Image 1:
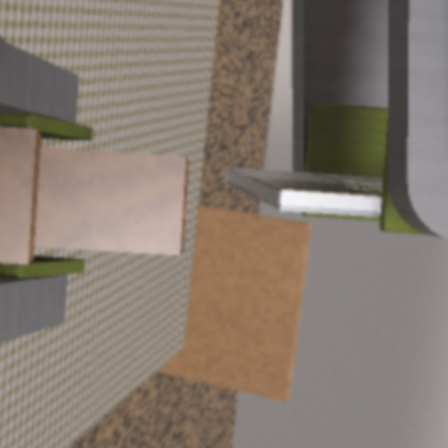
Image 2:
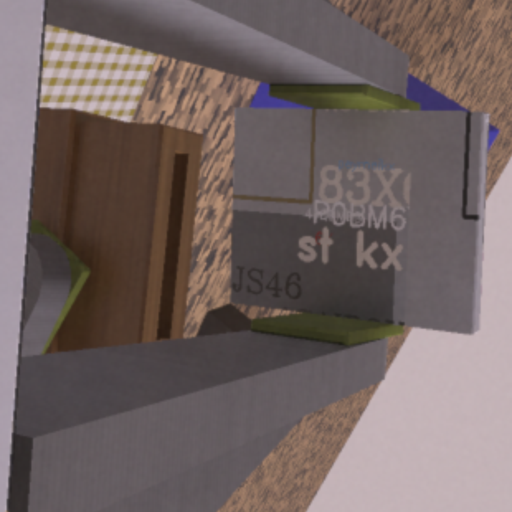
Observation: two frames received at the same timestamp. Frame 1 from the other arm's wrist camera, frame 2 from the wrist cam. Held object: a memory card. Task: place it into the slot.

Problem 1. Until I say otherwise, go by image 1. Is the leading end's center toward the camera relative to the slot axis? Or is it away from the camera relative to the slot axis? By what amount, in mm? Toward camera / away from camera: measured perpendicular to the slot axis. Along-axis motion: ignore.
Away, 6 mm
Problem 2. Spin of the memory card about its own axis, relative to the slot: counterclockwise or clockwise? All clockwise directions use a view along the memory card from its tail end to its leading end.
Counterclockwise
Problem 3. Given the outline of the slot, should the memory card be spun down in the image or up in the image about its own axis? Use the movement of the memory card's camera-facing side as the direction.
Up
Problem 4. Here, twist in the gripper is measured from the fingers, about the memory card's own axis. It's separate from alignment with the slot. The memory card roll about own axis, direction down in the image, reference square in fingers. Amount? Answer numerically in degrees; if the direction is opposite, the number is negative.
5
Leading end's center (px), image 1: x=249, y=186
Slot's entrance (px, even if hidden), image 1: x=157, y=204
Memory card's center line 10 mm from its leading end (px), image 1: x=335, y=192
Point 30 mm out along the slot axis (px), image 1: x=430, y=220
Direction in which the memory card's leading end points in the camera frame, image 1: [-1.00, -0.07, -0.07]
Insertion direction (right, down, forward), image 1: [-1.00, -0.06, -0.07]
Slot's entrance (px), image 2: x=172, y=245
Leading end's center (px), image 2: x=236, y=205
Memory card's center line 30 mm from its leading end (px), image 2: x=464, y=222
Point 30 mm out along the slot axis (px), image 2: x=376, y=266
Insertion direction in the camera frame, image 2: [-0.89, -0.07, 0.44]
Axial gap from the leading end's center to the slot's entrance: 11 mm
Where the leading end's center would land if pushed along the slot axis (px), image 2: x=164, y=200
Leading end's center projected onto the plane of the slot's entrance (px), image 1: x=150, y=180
